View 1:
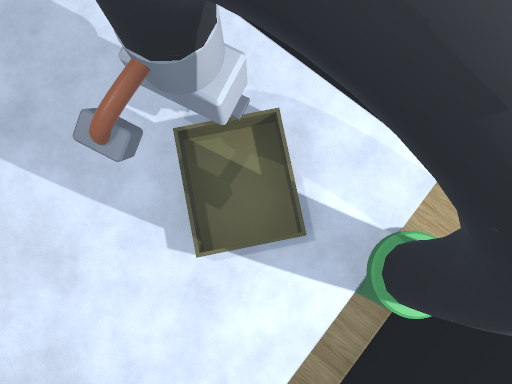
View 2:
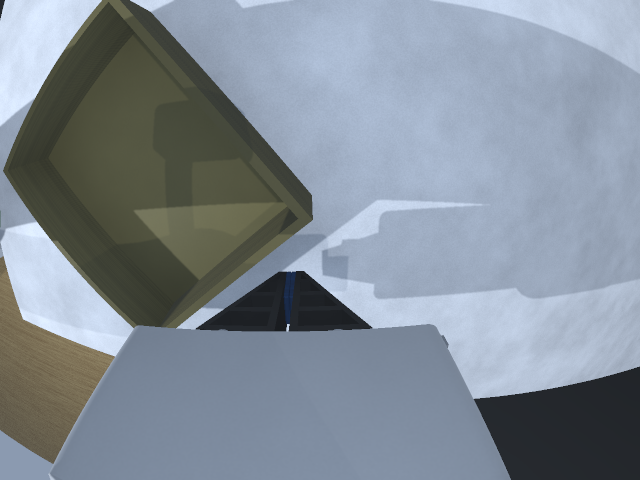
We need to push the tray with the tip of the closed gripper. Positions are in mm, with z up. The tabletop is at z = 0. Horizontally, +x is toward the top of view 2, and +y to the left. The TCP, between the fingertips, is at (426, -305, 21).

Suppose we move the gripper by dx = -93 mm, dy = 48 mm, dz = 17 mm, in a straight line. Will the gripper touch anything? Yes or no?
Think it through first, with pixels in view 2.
Path of the gripper's tip: (292, 284) to (225, 417)
Height above the table: 21 mm to 38 mm
Nothing is in the way.
Answer: No

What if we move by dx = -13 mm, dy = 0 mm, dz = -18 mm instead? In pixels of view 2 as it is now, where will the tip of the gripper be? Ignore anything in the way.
(294, 288)

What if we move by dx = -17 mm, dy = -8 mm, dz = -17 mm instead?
(308, 294)
